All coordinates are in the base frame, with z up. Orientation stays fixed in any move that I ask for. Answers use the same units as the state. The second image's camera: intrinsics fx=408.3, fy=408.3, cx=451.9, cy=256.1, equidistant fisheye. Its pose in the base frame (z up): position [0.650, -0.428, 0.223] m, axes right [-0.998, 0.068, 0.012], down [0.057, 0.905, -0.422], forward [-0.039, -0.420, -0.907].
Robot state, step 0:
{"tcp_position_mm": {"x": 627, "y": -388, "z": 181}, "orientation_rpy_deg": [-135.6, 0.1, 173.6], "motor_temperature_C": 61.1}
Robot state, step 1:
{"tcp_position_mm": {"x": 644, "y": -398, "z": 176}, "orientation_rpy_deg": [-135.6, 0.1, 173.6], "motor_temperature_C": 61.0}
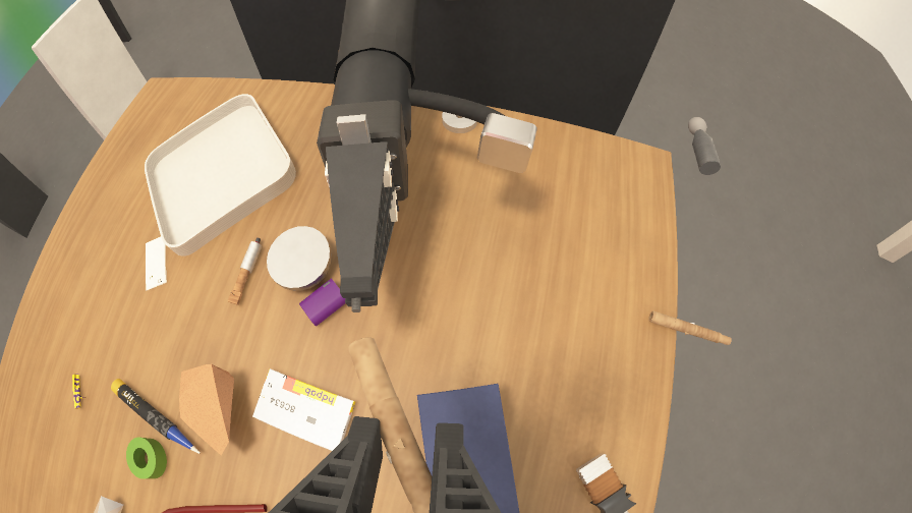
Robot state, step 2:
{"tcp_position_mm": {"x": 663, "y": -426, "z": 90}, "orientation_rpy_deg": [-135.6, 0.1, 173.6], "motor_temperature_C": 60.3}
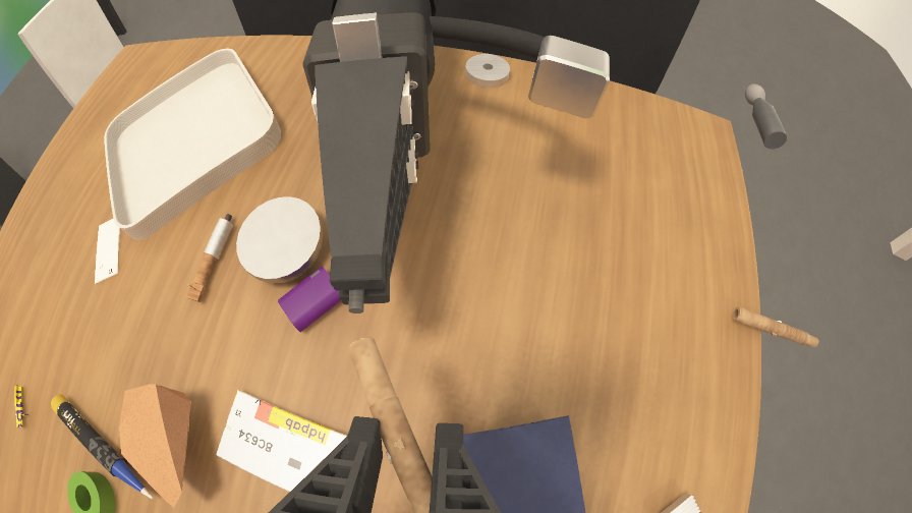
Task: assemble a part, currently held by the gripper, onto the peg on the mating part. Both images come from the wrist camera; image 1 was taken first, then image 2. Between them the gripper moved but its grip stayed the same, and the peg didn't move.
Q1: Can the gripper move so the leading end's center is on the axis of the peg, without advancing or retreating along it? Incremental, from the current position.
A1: {"x": 2, "y": 0, "z": -2}
